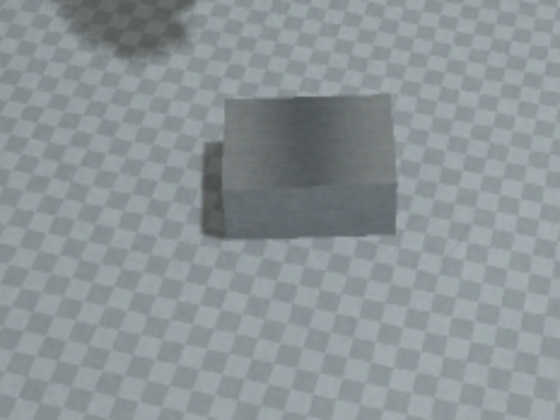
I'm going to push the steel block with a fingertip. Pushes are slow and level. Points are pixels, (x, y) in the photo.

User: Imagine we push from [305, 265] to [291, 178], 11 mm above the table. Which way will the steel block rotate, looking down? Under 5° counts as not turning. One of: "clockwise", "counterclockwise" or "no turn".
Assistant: clockwise
